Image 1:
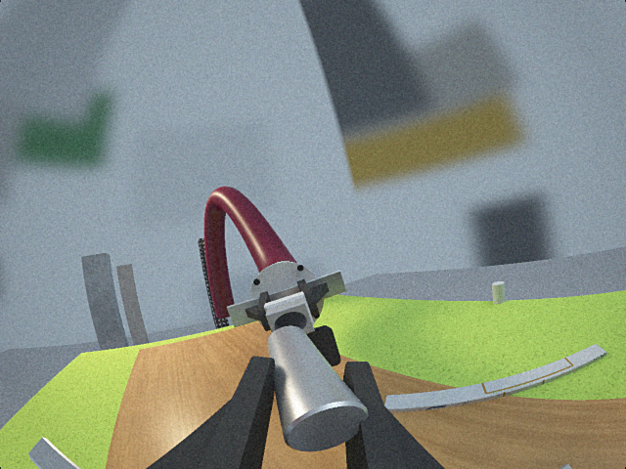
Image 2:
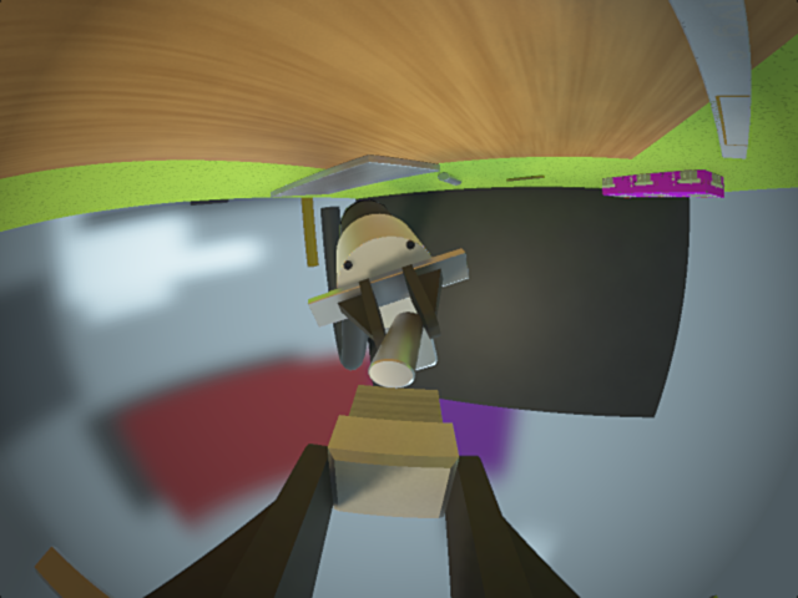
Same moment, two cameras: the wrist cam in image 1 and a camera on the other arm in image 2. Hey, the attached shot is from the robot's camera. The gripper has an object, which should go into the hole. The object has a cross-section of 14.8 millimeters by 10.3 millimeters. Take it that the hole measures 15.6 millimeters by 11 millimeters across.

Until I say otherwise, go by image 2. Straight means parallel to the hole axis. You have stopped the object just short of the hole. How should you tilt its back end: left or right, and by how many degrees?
Left, 6°

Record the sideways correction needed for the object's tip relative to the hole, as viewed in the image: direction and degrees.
Right, 6°

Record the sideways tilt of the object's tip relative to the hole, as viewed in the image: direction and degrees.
Left, 6°

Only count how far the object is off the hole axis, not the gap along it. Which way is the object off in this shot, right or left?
It's off to the left.
